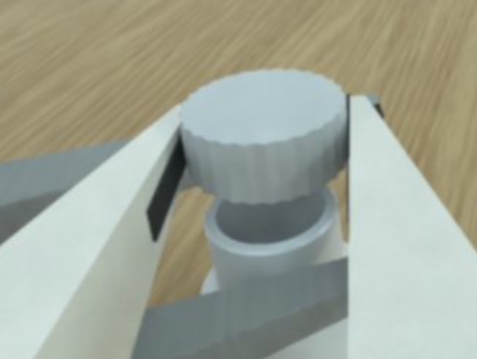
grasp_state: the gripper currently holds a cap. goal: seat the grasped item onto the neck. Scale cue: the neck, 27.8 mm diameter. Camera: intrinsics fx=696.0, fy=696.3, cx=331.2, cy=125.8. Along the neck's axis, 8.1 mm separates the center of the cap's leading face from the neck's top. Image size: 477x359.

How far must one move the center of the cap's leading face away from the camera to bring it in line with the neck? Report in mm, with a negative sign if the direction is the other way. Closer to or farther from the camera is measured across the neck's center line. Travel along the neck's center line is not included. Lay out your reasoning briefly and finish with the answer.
Leading end at (269, 158), neck at (270, 208)
Gap along the axis ≈ 8.1 mm
Pushed straight on, it lands at (274, 190)
Its miss has a component of 17.3 px away from the camera
Scale that way ≈ 2.76 px/mm
Offset = 17.3 / 2.76 = 6.3 mm
=> -6.3
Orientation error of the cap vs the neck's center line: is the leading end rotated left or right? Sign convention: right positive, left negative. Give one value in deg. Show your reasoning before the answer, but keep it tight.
Leading end at (269, 158)
10 mm back along its center line: (263, 115)
If it were straight, that would be at (261, 116)
The difference has a component of 2.1 px right
At about 5.02 px/mm, that's 2.1 / 5.02 = 0.4 mm
Its upper end leans asin(0.4 / 10) = 2° that way, so its leading end points left
=> -2
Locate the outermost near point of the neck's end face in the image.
(277, 249)
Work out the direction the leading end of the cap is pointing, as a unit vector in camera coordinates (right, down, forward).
[0.06, 0.88, 0.48]
